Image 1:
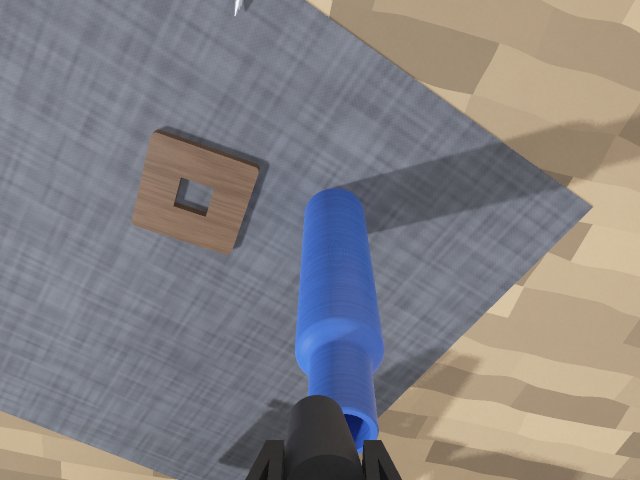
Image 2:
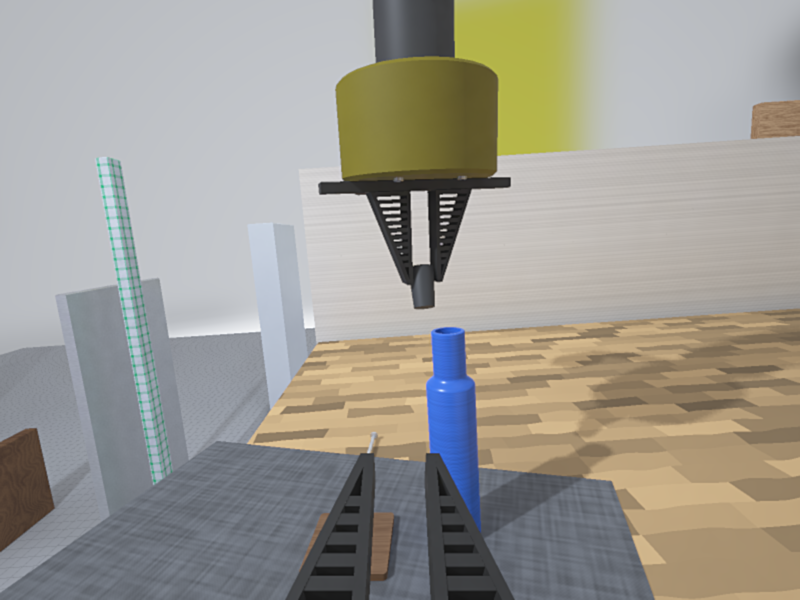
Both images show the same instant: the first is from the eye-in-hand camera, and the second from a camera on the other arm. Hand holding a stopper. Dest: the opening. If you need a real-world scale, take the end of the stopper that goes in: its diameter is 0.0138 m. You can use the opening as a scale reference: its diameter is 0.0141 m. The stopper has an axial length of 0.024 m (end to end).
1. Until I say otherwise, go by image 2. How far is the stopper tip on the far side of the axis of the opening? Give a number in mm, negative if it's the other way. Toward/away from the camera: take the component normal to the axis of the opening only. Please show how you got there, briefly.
Image 2: leading end at (424, 307), opening at (447, 330)
Image 1: leading end at (316, 420), opening at (342, 433)
Let g be the gap along the axis, d the offset away from image 2's camera, and s the offset to the right in image 2
s ≈ -12.1 mm
In image 2 it looks 13.5 mm out along the axis: 0.97 g + 0.24 d + 0.01 s = 13.5
In image 1 it looks -2.7 mm out along the axis: 0.77 g - 0.59 d + 0.26 s = -2.7
Solving: g = 10.8 mm, d = 13.3 mm
Answer: 13.3
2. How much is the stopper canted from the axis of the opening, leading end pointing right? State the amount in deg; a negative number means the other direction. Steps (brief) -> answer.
Leading end at (424, 307)
20 mm back along its center line: (421, 273)
If it were straight, that would be at (422, 272)
The difference has a component of 1.5 px left
At about 1.77 px/mm, that's 1.5 / 1.77 = 0.8 mm
Its rear end leans asin(0.8 / 20) = 2° that way, so its leading end points right
Answer: 2
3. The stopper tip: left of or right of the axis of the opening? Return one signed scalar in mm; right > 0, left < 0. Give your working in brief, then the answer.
Leading end at (424, 307), opening at (447, 330)
Gap along the axis ≈ 10.8 mm
Pushed straight in, it lands at (425, 326)
Its miss has a component of 21.9 px left
Scale that way ≈ 1.82 px/mm
Offset = 21.9 / 1.82 = 12.0 mm
Answer: -12.0
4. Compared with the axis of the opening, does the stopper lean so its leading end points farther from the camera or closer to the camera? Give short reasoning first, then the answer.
If it were straight, the stopper would be seen about 80° from end-on
It's seen about 99° from end-on
Its rear end leans 99 - 80 = 19° farther from the camera, so its leading end points closer to the camera
Answer: Closer
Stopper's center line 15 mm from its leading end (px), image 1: (321, 463)
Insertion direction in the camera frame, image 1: [0.00, -0.50, 0.87]
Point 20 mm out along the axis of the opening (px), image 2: (445, 293)
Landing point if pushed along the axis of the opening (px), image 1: (316, 384)
